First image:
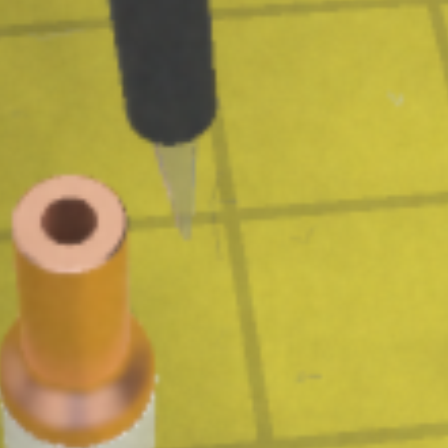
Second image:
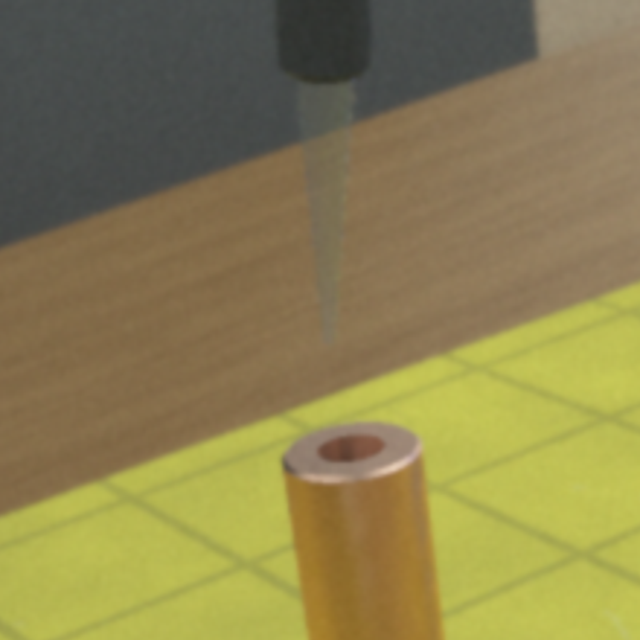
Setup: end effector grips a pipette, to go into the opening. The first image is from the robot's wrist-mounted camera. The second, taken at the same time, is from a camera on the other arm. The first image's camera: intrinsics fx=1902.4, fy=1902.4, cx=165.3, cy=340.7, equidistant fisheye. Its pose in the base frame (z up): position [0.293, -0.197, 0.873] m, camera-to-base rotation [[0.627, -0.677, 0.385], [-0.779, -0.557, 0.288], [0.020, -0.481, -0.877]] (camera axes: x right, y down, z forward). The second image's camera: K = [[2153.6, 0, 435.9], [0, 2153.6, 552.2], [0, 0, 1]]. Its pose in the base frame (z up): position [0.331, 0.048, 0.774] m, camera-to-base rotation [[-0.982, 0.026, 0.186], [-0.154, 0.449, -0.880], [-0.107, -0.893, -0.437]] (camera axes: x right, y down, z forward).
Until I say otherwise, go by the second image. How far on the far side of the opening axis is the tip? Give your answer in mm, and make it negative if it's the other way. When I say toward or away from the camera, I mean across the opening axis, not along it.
+13.2
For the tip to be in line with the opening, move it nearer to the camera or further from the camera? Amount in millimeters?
13.2 mm nearer
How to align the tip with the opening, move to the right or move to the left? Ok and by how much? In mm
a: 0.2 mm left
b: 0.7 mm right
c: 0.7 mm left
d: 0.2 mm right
b
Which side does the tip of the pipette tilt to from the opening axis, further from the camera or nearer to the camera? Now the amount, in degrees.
2.1 deg further
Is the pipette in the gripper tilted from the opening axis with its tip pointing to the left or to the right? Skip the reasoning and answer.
Left
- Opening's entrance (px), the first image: (69, 221)
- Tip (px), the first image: (185, 235)
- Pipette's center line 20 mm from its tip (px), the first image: (175, 139)
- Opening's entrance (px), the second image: (351, 448)
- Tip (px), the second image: (329, 342)
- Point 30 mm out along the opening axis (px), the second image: (305, 114)
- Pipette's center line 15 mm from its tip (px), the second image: (326, 186)
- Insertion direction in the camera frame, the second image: [0.11, 0.89, 0.44]
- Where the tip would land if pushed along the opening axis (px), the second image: (336, 394)
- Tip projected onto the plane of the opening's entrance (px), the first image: (184, 261)
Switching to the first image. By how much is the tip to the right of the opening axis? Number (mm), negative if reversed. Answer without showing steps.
+12.3
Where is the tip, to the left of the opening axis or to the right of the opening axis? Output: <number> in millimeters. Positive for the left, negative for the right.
-12.3
